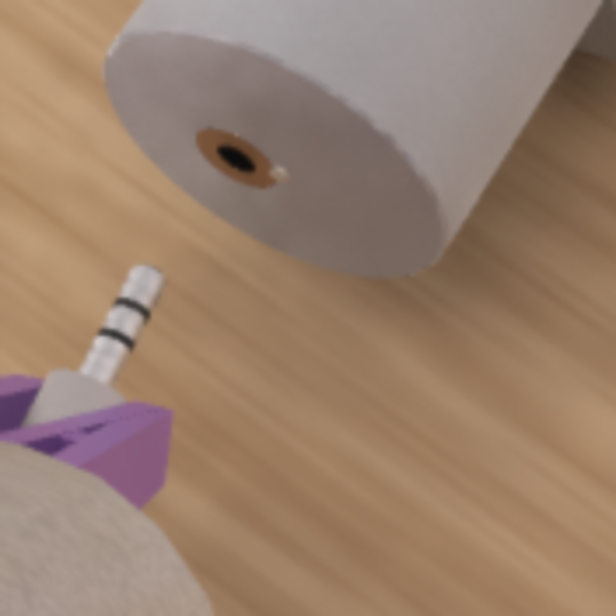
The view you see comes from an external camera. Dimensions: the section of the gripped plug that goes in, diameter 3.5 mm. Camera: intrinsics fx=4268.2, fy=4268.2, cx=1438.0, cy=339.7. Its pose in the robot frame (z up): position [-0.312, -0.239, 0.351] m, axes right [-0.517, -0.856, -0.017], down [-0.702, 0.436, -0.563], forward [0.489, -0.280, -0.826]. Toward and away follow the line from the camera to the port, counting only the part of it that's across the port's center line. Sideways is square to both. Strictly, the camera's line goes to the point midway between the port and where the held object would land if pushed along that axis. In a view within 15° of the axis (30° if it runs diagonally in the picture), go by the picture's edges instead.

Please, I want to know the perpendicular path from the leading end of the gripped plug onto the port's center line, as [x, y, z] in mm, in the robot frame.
[-0.1, 0.0, -1.1]

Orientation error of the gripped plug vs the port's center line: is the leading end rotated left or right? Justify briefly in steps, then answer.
Leading end at [151, 271]
10 mm back along its center line: [106, 358]
If it were straight, that would be at [96, 353]
The difference has a component of 11.3 px right
At about 11.06 px/mm, that's 11.3 / 11.06 = 1.0 mm
Its back end leans asin(1.0 / 10) = 6° that way, so its leading end points left
So: left

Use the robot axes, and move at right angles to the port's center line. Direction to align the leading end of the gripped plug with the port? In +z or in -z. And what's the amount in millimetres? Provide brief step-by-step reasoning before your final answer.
Move right ≈ 0.6 mm, along [-0.67, -0.52, -0.52]
Move away from the camera ≈ 0.9 mm, along [0.42, 0.32, -0.85]
z: 0.6 × -0.52 + 0.9 × -0.85 = -1.1 mm
So: -z, 1.1 mm

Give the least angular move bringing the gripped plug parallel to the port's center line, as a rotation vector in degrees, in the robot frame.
[2, 1, -6]

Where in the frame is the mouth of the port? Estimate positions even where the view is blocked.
[236, 158]

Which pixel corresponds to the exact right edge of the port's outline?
[255, 170]

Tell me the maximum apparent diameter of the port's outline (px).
44 px

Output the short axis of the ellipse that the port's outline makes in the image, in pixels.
19 px

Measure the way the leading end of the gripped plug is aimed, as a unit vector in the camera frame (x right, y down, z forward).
[0.27, -0.82, 0.51]

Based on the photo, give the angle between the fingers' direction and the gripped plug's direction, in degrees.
47 degrees

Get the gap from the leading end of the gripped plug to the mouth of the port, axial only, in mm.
15.1 mm

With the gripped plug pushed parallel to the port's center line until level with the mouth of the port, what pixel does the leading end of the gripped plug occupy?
[233, 151]
